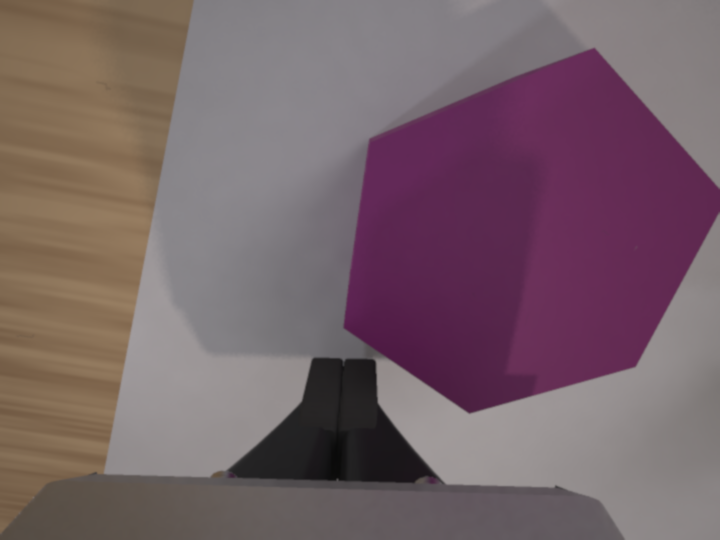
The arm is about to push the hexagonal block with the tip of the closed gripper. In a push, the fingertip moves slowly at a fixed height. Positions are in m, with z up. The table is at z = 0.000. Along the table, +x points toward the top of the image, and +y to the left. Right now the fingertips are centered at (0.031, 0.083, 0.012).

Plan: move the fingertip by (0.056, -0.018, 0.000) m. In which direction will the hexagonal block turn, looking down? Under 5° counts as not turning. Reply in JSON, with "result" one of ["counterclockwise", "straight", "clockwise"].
{"result": "clockwise"}

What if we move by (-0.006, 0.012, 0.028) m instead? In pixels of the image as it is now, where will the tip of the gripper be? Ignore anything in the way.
(292, 475)

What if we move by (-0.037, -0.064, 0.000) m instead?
(521, 467)

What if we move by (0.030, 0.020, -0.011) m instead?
(283, 285)
